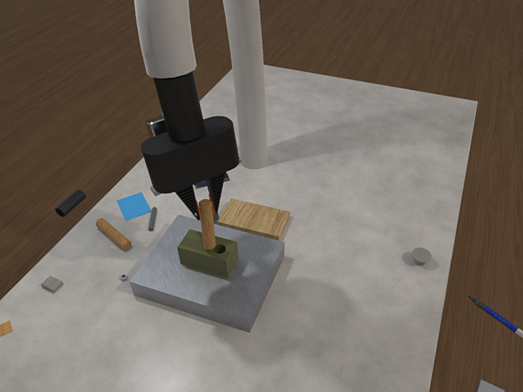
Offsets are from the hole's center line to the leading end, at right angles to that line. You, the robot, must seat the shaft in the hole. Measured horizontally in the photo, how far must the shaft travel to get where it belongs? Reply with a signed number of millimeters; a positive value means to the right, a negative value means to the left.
+13.4 mm
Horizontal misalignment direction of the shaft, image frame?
left
